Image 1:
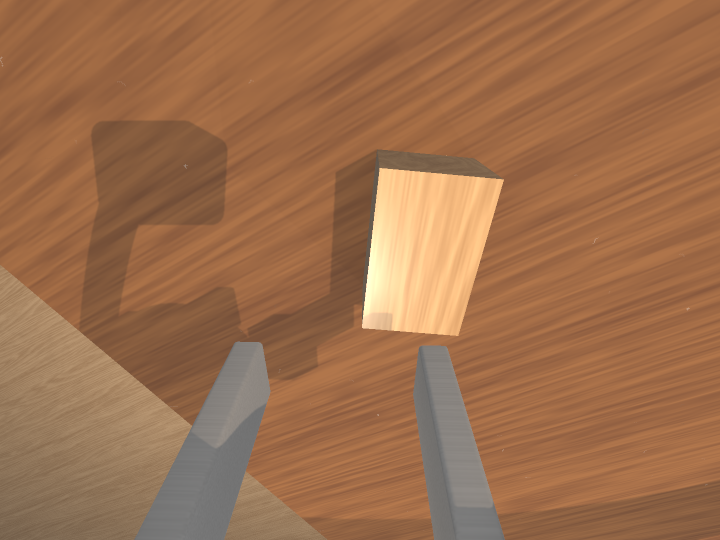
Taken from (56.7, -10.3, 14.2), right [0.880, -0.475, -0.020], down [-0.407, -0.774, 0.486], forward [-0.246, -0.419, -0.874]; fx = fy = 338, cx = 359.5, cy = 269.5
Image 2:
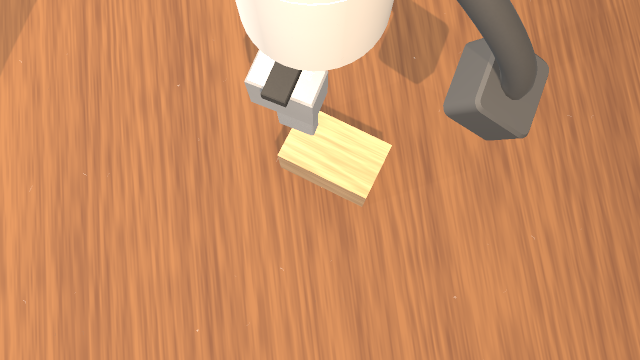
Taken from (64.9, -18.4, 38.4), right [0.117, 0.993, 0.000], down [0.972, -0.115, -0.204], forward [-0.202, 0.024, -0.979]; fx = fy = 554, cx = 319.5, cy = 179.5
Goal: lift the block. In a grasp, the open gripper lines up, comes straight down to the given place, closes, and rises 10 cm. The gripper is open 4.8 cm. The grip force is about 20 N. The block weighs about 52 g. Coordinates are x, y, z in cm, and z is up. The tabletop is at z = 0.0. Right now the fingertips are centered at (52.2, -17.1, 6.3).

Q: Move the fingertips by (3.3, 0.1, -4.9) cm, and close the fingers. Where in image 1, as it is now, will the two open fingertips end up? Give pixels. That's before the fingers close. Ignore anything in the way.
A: (358, 255) and (472, 257)

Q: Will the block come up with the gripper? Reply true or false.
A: true
